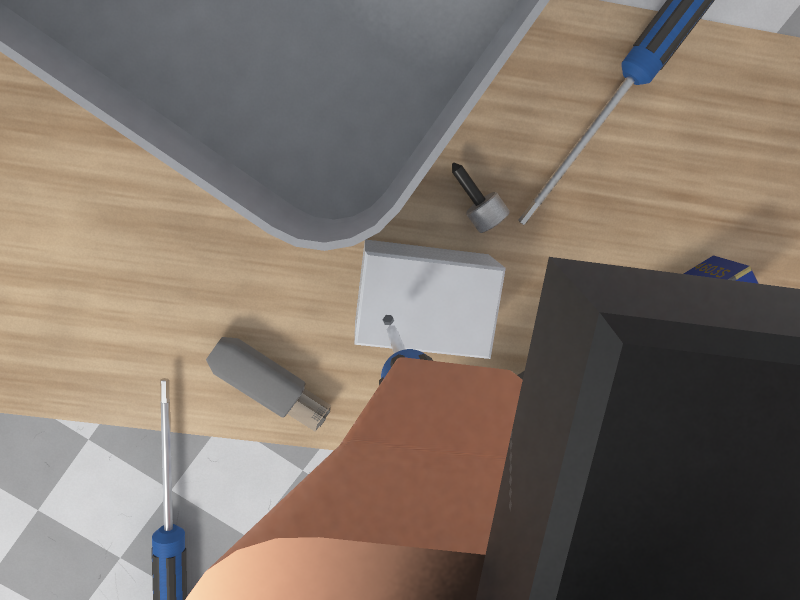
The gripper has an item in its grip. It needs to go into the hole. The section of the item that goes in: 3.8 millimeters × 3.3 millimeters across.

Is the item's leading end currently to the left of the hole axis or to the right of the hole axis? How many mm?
0.6 mm right

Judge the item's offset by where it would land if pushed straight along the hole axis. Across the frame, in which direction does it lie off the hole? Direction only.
right

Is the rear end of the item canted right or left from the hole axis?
Right

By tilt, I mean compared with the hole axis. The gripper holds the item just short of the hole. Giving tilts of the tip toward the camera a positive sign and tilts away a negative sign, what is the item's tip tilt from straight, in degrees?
-6°

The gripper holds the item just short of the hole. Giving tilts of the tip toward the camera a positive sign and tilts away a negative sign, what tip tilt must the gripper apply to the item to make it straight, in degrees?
+6°
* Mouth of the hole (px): (388, 320)
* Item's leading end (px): (391, 329)
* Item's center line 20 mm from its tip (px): (395, 339)
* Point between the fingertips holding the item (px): (439, 449)
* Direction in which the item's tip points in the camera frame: [-0.07, -0.11, 0.99]
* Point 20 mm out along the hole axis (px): (390, 334)
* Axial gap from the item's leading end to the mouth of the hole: 11.3 mm
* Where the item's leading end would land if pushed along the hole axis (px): (390, 321)
